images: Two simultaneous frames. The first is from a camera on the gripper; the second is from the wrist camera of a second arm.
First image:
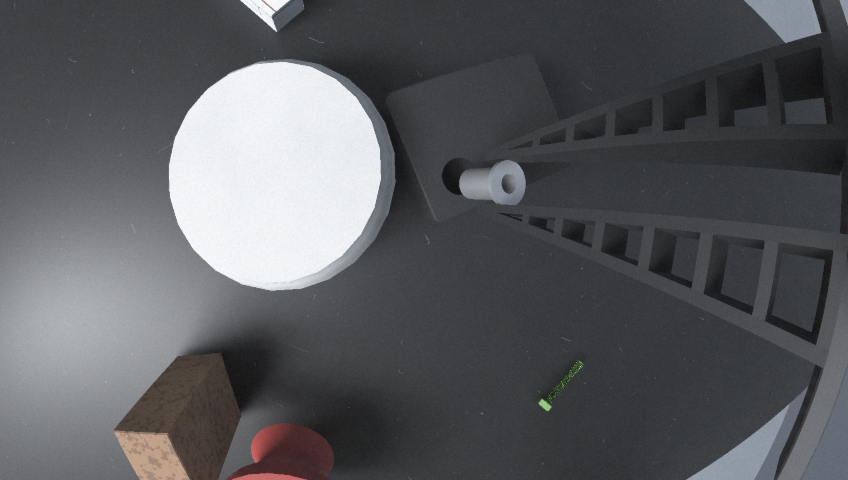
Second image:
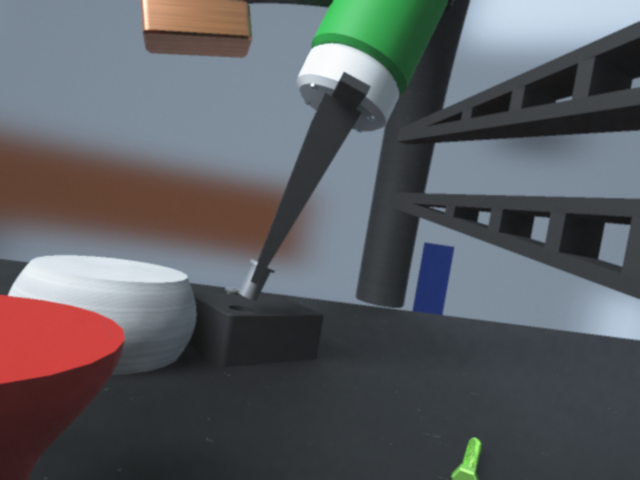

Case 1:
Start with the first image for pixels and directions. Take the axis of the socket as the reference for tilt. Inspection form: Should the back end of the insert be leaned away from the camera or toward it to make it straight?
The back end should be leaned 17° toward the camera.
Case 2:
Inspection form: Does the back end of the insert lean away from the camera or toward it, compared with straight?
The back end leans 17° away from the camera.
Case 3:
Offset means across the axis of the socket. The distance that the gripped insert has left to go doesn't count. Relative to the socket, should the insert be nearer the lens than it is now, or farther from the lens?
Nearer
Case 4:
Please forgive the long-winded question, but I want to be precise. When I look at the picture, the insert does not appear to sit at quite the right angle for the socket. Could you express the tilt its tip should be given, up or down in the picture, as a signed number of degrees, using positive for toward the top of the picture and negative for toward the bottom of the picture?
-3°
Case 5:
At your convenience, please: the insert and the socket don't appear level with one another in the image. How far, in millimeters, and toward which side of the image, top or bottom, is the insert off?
Toward the bottom, 3.8 mm
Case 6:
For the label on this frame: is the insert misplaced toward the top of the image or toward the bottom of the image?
Bottom
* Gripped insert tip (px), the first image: (471,183)
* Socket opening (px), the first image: (460,176)
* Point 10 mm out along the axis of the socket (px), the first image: (467,175)
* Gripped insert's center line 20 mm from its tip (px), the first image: (503,183)
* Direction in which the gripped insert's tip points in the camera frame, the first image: [-0.50, -0.12, 0.86]
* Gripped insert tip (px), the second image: (247,296)
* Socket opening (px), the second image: (241,308)
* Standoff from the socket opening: 9.0 mm
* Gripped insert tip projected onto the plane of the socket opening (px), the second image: (245,310)
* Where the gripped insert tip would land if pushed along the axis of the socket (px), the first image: (464,184)
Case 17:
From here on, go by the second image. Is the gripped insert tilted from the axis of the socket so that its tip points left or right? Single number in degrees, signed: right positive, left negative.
-17
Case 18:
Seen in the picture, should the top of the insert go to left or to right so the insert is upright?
left
